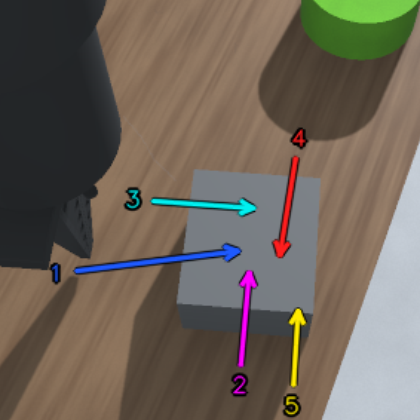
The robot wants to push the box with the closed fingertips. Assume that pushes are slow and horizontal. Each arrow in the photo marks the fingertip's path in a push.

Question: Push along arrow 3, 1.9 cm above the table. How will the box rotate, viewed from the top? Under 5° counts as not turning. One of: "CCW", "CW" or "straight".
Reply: CW

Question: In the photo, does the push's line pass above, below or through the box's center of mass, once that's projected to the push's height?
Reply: Above it

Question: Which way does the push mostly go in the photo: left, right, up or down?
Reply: right
